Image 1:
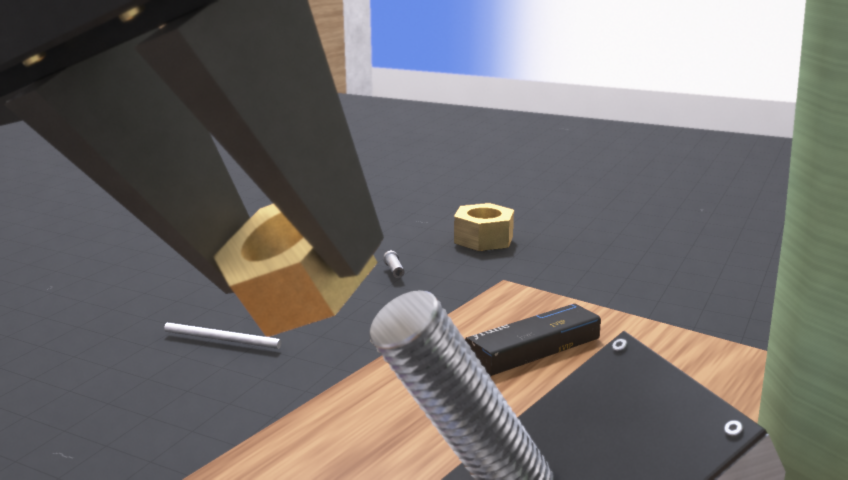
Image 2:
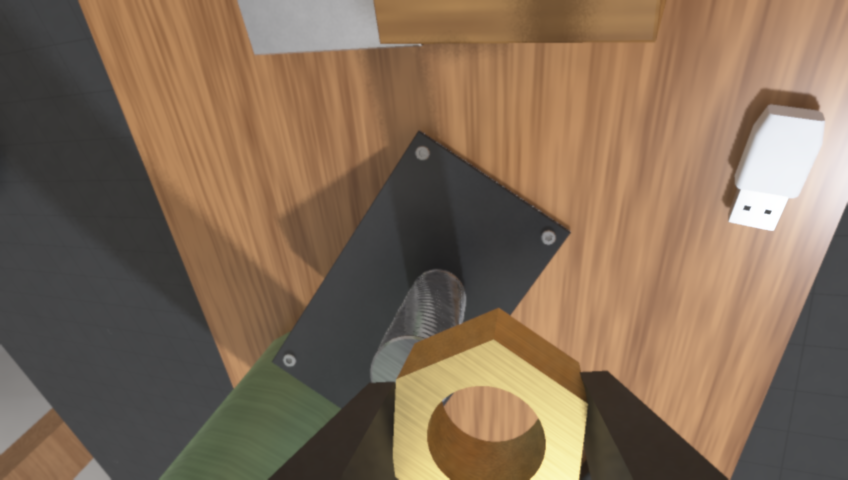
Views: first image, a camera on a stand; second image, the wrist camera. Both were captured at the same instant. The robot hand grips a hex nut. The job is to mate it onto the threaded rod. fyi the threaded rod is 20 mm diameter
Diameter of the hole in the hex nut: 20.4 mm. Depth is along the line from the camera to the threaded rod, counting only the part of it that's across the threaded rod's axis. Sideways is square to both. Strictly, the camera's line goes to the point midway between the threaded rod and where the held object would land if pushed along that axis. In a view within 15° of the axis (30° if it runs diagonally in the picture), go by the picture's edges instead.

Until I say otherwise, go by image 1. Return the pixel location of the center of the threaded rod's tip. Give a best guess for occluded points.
(401,316)
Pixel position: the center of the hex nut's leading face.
(311,285)
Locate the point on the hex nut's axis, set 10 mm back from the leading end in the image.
(292,255)
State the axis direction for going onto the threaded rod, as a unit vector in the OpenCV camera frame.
[0.48, 0.73, 0.49]
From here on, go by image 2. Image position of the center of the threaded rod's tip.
(410,376)
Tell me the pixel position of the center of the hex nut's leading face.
(491,395)
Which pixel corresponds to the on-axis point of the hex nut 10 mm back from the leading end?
(488,420)
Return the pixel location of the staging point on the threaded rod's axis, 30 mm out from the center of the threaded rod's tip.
(388,442)
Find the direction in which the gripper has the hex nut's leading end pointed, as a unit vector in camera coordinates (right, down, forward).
[0.18, -0.21, 0.96]
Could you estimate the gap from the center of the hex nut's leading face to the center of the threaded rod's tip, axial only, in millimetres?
15.1 mm
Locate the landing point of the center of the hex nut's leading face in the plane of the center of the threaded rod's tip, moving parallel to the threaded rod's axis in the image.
(491,366)
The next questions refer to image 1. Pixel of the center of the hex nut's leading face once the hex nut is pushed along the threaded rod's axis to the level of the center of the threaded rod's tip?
(343,326)
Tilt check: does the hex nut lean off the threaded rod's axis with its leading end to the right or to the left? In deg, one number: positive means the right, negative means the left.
-4
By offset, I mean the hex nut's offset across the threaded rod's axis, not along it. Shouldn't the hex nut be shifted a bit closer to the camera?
Yes
